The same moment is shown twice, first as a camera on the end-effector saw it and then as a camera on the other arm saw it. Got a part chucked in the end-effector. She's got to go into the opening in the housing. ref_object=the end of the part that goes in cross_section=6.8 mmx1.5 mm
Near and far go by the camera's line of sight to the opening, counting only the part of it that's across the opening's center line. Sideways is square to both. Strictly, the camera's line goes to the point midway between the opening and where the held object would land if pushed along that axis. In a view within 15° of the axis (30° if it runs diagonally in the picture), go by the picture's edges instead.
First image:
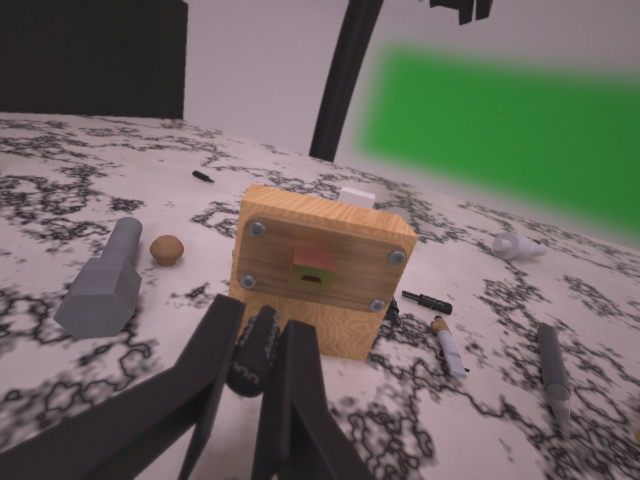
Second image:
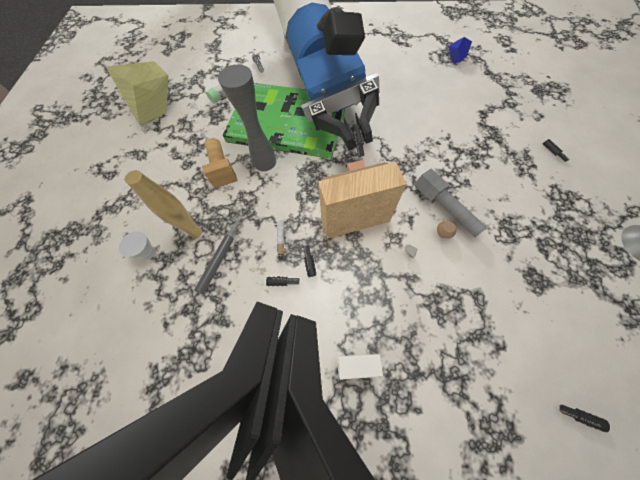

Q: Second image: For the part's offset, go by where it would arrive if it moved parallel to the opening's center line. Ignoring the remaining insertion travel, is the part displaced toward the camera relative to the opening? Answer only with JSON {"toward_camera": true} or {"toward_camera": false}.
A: {"toward_camera": false}

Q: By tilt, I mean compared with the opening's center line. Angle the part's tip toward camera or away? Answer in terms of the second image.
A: toward

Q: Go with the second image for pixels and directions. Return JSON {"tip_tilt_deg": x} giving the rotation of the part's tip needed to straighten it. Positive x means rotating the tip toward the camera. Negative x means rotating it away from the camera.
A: {"tip_tilt_deg": 11}

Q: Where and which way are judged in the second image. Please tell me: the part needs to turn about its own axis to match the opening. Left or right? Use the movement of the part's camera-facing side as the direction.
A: right

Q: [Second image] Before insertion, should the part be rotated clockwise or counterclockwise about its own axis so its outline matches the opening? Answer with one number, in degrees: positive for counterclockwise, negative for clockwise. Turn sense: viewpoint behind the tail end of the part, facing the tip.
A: +22

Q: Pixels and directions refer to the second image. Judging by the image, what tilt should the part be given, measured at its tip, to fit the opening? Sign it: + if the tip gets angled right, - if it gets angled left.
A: 11°

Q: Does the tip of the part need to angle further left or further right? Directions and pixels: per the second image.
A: Further right

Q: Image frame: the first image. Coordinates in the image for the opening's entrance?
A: [311, 278]

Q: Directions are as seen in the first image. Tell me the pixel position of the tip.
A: [272, 309]

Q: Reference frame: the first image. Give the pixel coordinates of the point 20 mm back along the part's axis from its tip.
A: [258, 343]

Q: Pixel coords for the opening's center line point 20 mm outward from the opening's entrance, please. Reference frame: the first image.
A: [313, 317]

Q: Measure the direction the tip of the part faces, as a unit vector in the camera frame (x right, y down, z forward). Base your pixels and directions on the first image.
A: [0.06, -0.16, 0.98]

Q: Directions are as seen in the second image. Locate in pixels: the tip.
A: [361, 156]

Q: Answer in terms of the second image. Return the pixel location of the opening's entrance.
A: [354, 165]

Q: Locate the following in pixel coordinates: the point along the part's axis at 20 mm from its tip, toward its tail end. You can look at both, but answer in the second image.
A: [358, 138]

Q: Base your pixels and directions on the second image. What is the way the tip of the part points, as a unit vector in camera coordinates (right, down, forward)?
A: [0.15, 0.98, -0.16]

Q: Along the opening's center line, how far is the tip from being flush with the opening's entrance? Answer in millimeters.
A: 13 mm

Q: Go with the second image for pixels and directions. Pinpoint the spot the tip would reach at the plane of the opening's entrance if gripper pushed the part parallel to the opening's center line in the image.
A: [365, 166]

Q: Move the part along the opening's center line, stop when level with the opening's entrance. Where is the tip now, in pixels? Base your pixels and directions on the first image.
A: [275, 286]
